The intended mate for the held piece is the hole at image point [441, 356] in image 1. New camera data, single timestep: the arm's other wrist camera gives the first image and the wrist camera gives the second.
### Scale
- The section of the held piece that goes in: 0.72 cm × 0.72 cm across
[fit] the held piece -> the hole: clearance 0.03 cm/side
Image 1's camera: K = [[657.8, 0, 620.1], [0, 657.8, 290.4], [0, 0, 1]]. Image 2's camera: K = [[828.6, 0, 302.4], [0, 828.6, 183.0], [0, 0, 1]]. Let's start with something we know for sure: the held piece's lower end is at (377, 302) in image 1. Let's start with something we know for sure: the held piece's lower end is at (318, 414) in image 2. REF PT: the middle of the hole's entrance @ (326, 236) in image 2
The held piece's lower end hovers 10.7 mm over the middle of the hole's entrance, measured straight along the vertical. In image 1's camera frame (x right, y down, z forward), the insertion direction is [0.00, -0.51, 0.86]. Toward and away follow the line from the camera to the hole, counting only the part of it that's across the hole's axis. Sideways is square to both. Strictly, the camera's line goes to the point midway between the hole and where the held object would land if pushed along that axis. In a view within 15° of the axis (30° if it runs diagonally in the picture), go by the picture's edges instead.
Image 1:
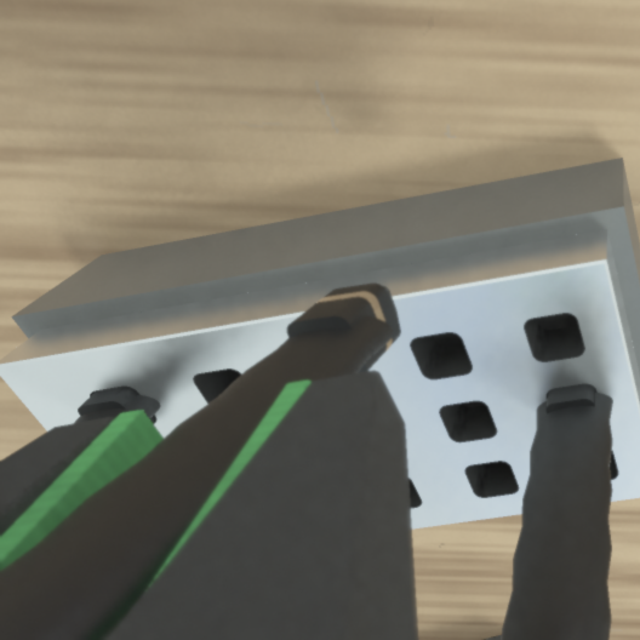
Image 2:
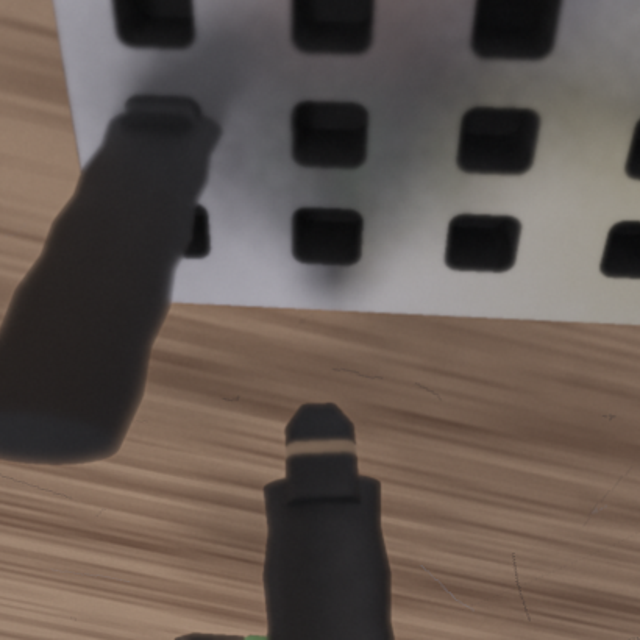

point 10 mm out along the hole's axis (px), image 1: (424, 402)
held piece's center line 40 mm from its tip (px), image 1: (87, 571)
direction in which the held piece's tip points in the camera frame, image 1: [0.12, -0.40, 0.91]
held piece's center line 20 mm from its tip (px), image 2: (328, 605)
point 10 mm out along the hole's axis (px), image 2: (322, 297)
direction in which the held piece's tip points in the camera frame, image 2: [-0.03, -0.65, 0.76]
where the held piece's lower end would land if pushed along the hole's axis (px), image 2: (323, 344)
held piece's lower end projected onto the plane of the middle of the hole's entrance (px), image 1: (403, 260)

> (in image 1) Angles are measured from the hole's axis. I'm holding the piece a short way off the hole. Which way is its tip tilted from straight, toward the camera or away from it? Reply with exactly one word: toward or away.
away

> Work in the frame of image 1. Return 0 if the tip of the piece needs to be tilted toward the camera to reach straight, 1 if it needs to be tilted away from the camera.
0

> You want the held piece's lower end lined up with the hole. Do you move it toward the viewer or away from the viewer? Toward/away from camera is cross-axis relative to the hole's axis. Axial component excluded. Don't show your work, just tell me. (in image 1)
away

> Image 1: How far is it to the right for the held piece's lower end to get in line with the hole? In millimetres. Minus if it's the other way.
10

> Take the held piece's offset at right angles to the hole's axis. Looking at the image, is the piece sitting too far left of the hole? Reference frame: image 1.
Yes

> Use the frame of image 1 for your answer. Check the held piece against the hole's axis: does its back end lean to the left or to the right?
left

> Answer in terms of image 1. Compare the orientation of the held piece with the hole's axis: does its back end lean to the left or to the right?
left

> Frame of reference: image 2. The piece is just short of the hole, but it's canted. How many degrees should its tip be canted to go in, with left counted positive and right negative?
-6°
